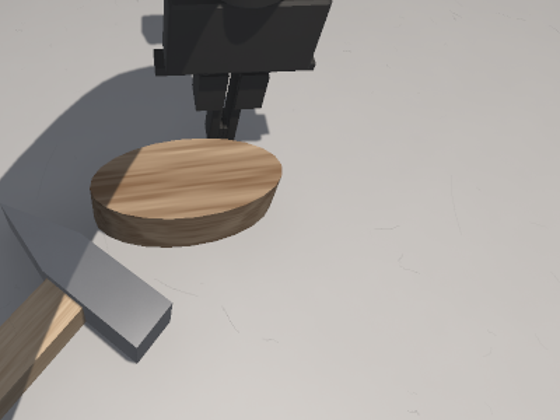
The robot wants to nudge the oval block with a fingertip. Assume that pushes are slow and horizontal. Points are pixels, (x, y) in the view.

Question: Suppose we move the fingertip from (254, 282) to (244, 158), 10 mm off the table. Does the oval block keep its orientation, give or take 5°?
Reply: No.
